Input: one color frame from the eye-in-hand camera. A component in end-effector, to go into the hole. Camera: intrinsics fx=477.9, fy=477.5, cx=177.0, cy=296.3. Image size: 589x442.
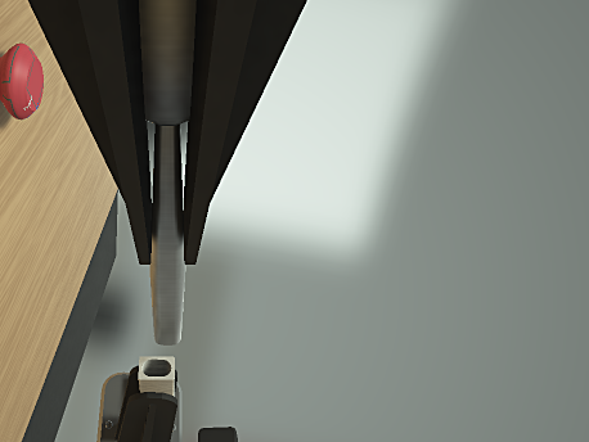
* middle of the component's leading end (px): (167, 340)
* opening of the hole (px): (156, 367)
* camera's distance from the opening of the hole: 20.4 cm
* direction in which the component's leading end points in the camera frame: [-0.02, 0.46, 0.89]
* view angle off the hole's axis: 23.5°
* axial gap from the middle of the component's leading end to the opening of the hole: 5.0 mm
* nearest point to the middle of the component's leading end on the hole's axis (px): (156, 363)

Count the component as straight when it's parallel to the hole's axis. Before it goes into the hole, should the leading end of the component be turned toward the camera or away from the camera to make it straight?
toward

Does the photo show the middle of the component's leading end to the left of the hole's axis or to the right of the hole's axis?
right

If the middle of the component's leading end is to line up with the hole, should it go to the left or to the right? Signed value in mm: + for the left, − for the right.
4.9

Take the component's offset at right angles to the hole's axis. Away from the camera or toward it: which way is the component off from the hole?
away

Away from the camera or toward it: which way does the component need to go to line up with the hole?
toward
